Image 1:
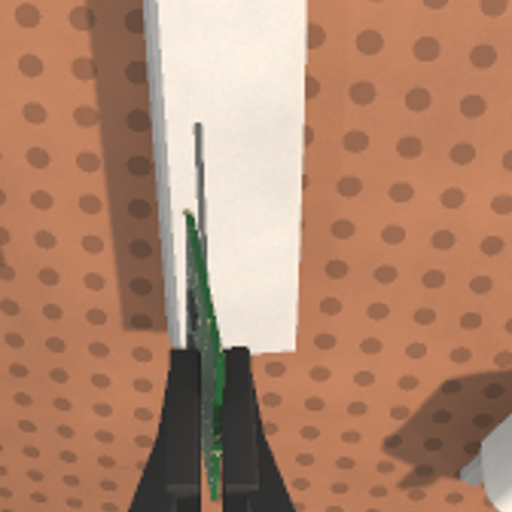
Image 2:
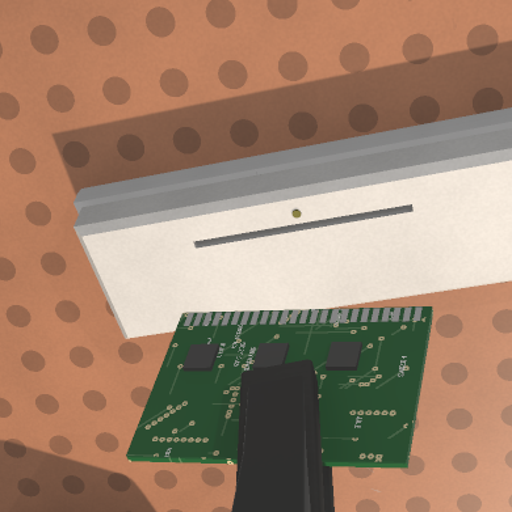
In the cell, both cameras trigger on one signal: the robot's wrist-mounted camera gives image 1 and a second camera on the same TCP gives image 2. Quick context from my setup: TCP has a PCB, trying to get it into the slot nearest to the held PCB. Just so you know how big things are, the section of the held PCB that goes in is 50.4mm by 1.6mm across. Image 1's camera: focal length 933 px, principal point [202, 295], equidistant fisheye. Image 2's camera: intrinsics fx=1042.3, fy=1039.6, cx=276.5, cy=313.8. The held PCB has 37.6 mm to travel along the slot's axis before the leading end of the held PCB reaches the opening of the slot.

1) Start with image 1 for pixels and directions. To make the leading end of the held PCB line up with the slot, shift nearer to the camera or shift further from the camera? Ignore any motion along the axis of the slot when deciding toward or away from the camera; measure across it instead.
further

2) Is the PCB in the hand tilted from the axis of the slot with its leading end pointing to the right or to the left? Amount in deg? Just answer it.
left, 4°

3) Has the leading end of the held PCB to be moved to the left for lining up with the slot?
no

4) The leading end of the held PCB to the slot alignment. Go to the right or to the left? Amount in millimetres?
right, 4.7 mm

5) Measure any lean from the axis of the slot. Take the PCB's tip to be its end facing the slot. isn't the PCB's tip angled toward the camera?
yes

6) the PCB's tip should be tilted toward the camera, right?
no

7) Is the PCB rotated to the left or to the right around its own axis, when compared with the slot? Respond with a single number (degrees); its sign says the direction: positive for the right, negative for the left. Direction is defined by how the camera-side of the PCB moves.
+1

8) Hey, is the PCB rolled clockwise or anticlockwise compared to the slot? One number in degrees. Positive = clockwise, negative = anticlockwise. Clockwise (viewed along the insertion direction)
+1
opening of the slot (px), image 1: [201, 211]
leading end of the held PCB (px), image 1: [189, 296]
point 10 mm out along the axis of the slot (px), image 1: [204, 235]
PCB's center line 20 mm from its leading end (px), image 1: [203, 370]
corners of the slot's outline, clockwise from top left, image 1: [193, 124], [201, 124], [208, 288], [201, 288]
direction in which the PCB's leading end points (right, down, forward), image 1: [-0.15, -0.75, 0.65]
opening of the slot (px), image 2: [300, 226]
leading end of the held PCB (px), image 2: [303, 311]
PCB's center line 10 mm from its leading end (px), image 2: [292, 349]
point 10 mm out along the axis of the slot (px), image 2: [297, 252]
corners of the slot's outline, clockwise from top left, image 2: [194, 241], [410, 204], [412, 211], [196, 248]
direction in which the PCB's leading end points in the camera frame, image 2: [0.22, -0.71, 0.67]
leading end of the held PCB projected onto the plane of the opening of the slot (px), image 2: [315, 205]
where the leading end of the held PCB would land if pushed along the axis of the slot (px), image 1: [181, 197]

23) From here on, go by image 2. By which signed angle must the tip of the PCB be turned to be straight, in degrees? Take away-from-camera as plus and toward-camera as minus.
+8°

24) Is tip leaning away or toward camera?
toward
